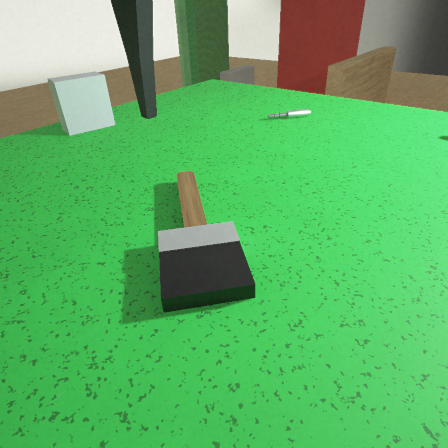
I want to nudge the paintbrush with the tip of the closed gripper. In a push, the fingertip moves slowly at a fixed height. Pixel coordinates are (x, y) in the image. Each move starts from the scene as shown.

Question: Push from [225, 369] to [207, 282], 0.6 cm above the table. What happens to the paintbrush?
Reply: It slides along with almost no turn.

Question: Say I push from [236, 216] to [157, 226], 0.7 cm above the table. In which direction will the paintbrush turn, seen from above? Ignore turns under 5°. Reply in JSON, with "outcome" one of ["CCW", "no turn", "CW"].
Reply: {"outcome": "CCW"}

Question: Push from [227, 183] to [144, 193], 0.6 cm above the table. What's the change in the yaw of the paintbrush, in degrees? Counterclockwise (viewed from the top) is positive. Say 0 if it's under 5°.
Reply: 26

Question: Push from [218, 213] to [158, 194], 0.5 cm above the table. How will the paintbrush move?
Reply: It slides, and turns counterclockwise by about 20° (seen from above).

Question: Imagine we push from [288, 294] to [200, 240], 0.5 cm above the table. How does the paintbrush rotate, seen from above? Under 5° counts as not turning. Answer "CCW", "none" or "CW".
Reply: CW

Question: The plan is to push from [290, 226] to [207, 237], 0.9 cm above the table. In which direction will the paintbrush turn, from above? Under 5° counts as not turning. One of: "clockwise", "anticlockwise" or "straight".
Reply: clockwise

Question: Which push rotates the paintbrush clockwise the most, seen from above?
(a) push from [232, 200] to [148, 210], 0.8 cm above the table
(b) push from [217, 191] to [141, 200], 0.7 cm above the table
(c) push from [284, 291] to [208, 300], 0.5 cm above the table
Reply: (c)

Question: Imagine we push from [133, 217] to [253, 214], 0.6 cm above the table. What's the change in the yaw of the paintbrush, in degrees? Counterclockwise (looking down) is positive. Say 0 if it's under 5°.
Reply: -44

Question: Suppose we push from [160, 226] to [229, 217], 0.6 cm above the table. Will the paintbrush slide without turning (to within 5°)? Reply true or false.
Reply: false

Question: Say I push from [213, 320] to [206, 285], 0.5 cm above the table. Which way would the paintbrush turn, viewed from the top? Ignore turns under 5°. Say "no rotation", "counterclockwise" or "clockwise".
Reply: no rotation

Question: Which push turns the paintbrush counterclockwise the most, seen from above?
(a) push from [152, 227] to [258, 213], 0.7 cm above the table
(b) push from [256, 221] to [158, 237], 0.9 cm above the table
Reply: (b)
